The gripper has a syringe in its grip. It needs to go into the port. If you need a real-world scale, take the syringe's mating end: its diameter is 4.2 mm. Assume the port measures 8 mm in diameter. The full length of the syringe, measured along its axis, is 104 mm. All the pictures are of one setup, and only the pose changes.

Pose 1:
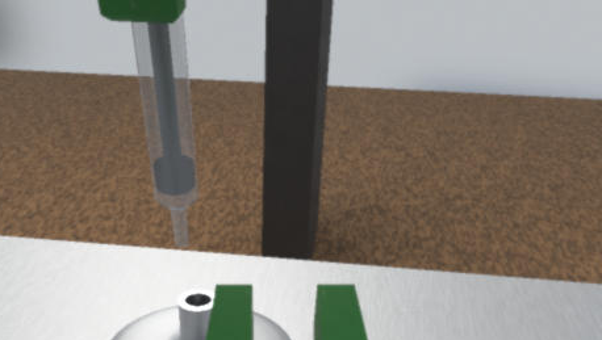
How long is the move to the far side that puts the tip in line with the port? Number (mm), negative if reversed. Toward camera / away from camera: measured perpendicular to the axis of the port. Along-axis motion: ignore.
-1.1
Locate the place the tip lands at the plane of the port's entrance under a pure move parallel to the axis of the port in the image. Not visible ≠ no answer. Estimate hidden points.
(185, 298)

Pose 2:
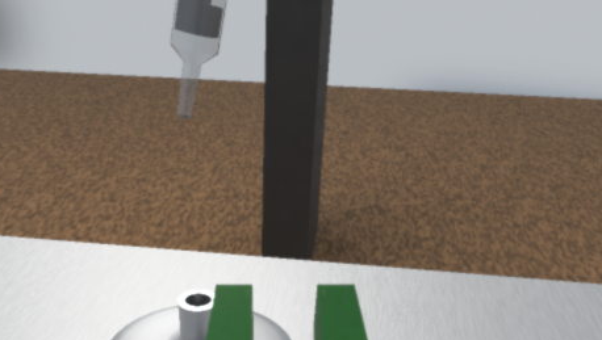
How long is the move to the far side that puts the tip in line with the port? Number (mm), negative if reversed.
3.9
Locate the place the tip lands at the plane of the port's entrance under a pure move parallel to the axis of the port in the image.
(193, 307)

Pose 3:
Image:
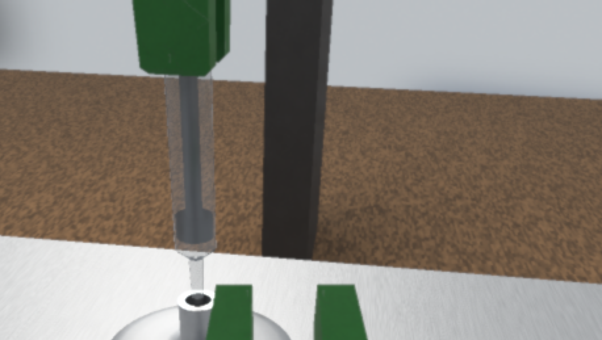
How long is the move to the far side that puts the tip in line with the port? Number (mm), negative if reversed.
2.4
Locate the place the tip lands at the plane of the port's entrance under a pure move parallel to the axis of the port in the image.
(198, 304)

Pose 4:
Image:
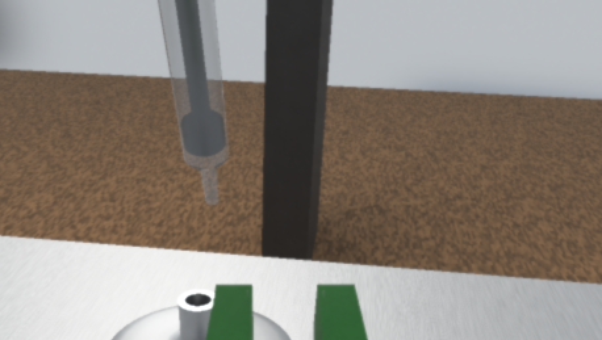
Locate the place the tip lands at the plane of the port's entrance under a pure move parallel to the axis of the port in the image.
(215, 299)

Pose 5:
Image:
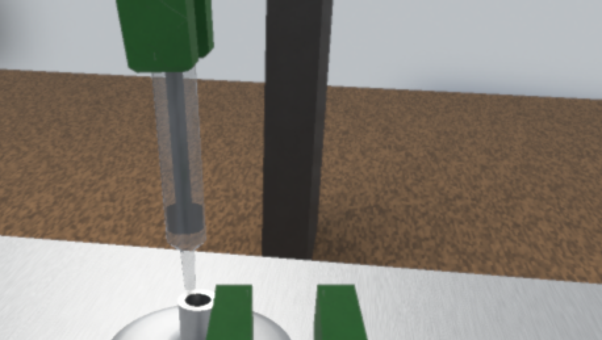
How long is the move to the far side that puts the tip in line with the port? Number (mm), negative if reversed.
-4.7
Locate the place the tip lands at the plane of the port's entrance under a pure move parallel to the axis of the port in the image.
(190, 291)

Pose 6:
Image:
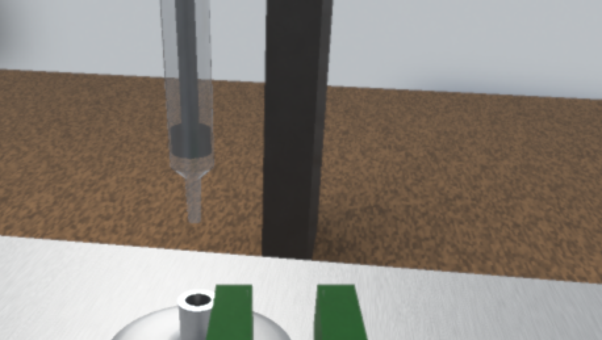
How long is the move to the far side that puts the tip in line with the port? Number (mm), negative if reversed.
0.5
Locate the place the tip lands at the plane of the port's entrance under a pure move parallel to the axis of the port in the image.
(198, 300)

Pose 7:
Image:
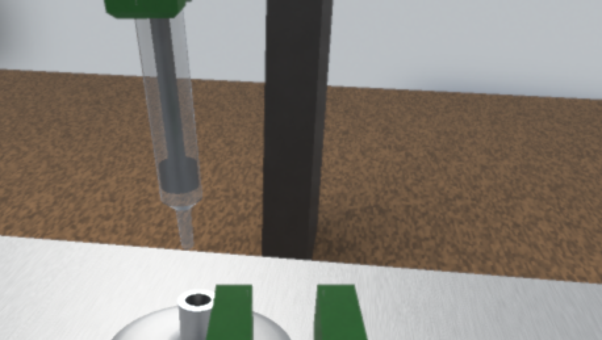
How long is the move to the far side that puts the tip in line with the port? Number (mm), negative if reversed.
-4.3
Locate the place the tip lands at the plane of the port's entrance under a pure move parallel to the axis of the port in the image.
(190, 292)

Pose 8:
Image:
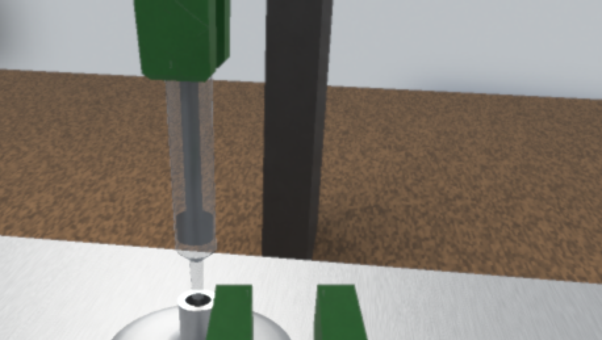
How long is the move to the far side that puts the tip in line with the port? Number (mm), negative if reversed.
0.0
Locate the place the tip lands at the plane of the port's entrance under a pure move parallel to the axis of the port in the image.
(198, 299)
